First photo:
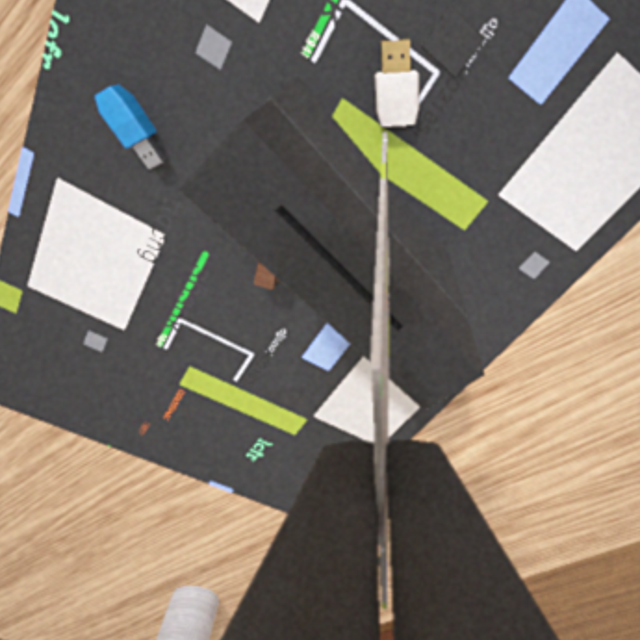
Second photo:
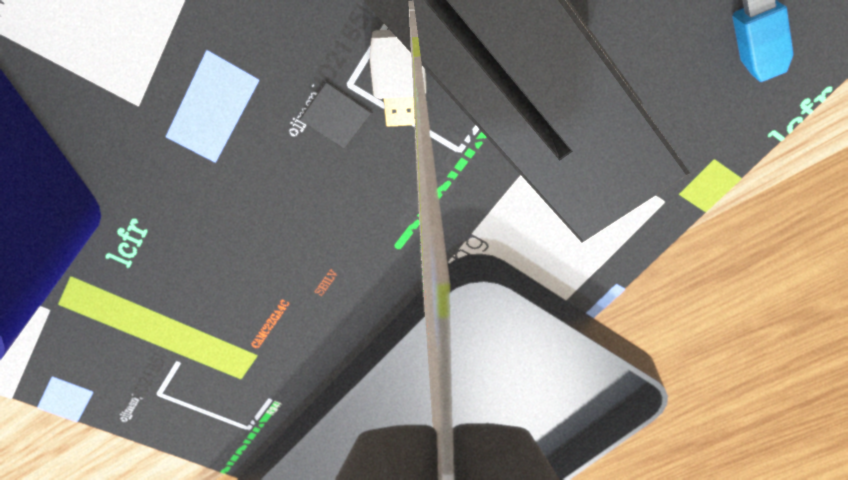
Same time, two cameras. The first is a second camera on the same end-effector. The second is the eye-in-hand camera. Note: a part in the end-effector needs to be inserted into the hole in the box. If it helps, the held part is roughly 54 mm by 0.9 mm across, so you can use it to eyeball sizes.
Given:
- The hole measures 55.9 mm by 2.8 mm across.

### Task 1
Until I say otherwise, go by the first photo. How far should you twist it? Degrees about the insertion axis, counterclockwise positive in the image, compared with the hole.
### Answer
+39
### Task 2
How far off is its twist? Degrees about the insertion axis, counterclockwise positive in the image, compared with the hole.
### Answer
-39
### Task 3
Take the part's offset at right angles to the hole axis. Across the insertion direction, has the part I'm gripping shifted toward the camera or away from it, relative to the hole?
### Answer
It has shifted toward the camera.
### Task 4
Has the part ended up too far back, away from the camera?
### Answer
No
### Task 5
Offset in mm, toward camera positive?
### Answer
16 mm
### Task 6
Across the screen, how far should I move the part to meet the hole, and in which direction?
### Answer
12 mm to the left
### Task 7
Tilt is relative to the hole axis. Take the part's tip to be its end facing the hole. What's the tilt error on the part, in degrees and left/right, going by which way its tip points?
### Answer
2° right
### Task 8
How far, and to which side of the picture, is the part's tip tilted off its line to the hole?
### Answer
2° to the right
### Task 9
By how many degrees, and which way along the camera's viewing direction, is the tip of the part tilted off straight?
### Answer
3° toward the camera
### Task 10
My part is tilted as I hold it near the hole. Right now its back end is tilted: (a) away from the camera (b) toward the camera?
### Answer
a
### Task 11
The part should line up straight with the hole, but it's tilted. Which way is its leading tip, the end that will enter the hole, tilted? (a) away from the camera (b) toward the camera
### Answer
b
